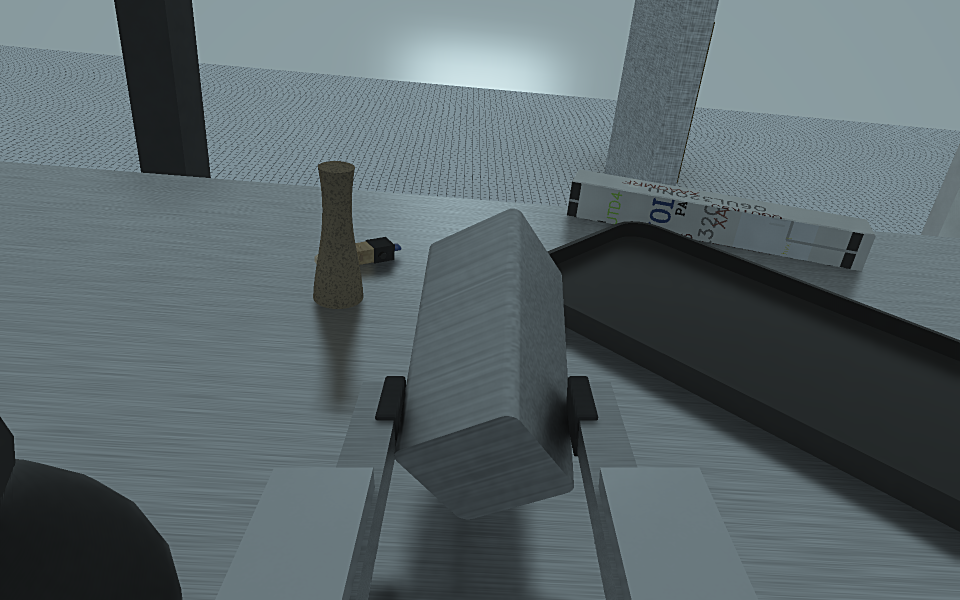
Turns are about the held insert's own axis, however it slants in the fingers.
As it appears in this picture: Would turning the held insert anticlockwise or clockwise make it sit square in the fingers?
Clockwise

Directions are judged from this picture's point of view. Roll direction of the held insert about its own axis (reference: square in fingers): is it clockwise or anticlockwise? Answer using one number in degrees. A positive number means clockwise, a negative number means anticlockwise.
-30

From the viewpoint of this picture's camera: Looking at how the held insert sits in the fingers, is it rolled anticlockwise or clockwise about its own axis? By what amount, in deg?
30° anticlockwise
